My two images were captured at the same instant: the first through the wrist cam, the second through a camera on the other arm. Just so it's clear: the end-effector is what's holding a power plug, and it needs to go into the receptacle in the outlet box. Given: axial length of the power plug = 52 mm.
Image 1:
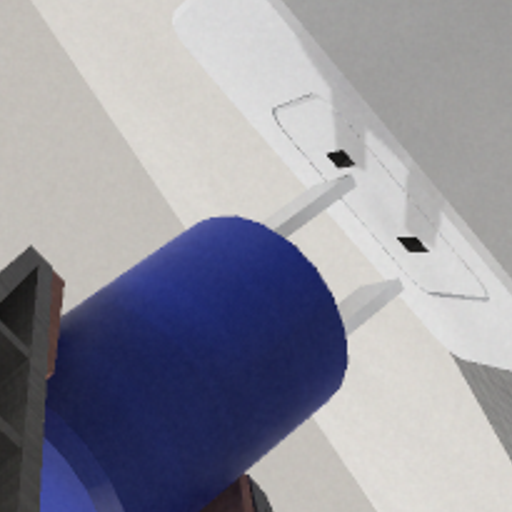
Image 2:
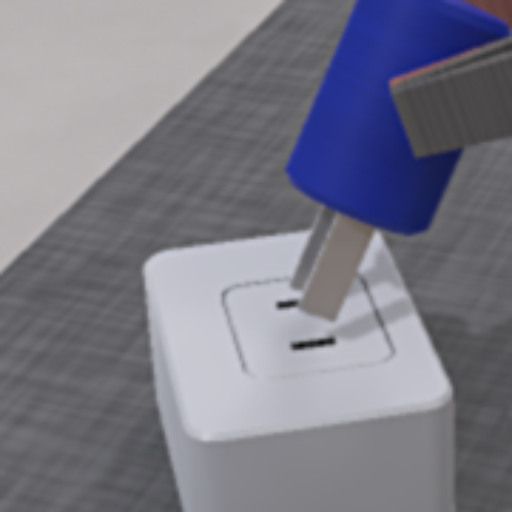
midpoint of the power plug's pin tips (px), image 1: (360, 236)
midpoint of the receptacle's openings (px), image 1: (377, 202)
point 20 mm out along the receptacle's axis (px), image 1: (249, 328)
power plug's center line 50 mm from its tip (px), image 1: (42, 480)
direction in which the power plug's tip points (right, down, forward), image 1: [0.66, -0.57, 0.49]
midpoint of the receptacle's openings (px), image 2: (305, 323)
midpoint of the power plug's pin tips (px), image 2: (310, 305)
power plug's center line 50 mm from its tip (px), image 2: (438, 10)
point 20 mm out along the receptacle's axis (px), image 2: (299, 212)
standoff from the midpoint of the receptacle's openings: 4.0 mm
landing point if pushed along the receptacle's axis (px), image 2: (311, 326)
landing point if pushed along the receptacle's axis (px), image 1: (386, 211)

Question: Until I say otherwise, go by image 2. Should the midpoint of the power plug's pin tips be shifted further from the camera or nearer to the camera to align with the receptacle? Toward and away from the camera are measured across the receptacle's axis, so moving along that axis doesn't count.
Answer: further

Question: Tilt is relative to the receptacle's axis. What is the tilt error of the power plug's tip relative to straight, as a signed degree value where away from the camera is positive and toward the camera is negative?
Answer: -18°

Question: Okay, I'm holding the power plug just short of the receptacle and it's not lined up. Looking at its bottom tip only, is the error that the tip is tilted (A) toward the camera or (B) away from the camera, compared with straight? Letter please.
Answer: A

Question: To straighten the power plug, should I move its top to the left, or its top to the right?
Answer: Top to the left

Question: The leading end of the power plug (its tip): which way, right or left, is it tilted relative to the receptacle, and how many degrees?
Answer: Left, 26°

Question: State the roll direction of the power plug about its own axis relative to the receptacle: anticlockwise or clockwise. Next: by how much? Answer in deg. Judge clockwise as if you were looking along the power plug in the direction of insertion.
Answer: clockwise, 7°

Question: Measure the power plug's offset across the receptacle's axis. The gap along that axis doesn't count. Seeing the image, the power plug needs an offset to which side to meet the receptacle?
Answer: The left

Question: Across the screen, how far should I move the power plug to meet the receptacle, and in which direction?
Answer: 0.9 mm to the left

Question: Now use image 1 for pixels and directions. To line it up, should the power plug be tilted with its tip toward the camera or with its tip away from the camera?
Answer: Tilt it 31° with its tip toward the camera.

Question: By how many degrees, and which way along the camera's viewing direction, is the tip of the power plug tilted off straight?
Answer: 31° away from the camera

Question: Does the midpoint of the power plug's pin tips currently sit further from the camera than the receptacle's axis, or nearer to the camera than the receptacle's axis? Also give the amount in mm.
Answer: nearer, 0.4 mm
